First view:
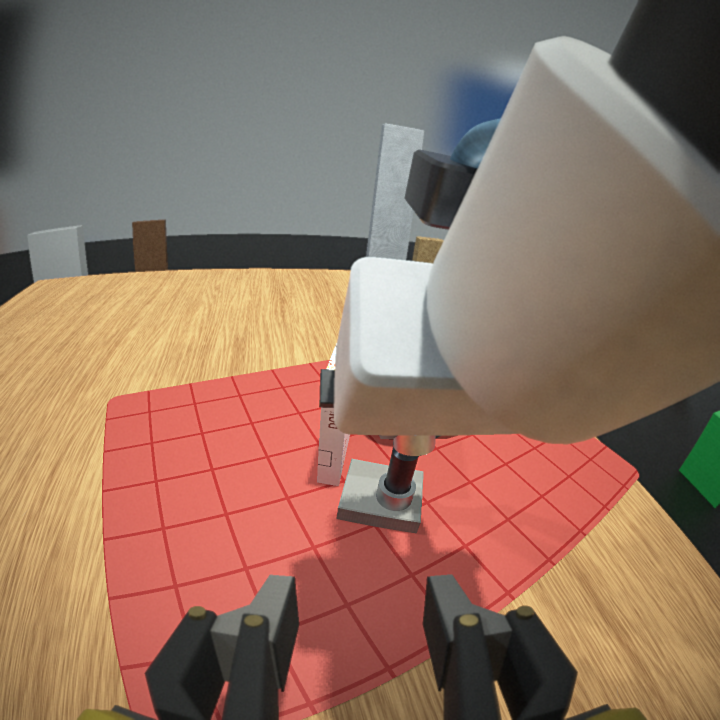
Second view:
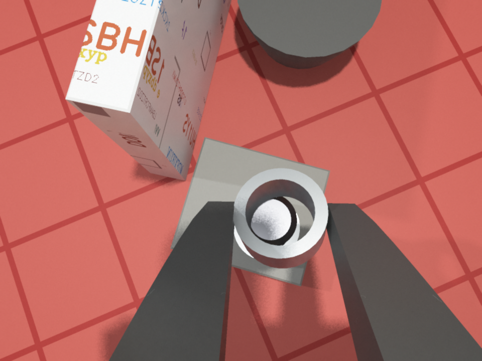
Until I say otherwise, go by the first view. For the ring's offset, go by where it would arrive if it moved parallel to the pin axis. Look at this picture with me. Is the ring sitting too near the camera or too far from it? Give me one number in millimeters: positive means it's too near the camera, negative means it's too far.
+1.0 mm
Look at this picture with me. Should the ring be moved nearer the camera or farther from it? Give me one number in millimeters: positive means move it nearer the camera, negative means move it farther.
-1.0 mm
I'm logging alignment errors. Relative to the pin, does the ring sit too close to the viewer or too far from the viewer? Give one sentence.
It sits too close to the viewer.
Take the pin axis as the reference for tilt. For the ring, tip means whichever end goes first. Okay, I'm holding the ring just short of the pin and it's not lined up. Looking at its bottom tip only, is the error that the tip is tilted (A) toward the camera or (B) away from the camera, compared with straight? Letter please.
A
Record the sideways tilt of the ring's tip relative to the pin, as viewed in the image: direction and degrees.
Right, 10.3°
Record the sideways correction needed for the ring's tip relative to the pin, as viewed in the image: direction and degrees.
Left, 10.3°
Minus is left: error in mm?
3.7 mm
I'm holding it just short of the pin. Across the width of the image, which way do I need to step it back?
To the left.
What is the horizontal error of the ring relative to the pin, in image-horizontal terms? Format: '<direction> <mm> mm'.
right 3.7 mm
